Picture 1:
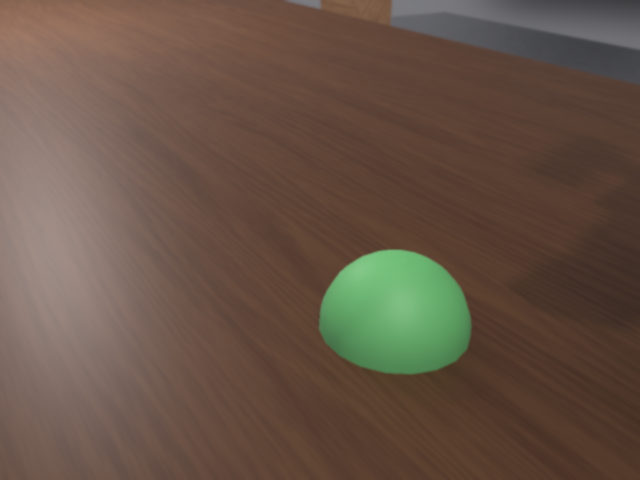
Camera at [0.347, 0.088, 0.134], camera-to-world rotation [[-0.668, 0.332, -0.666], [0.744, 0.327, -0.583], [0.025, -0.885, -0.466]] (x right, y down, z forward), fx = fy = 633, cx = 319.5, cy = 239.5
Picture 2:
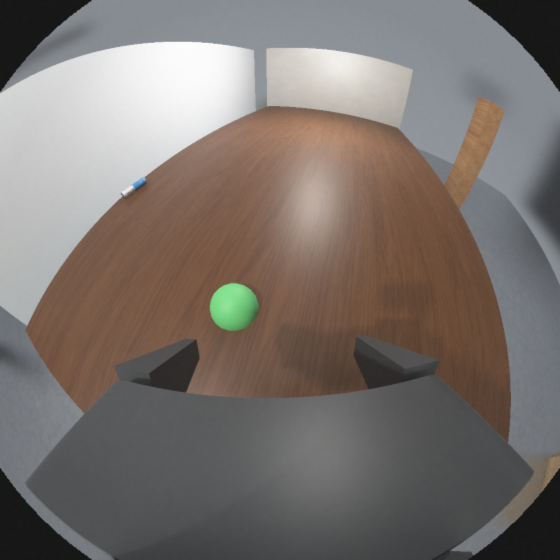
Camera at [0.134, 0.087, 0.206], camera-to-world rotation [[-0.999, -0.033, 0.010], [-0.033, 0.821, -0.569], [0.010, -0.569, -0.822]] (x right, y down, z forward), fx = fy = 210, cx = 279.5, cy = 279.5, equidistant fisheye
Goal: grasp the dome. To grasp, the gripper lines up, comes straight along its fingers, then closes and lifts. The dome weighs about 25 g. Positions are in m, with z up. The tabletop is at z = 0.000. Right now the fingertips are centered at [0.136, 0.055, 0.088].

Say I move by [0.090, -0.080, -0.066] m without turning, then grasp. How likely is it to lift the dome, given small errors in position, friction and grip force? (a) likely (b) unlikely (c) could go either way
b
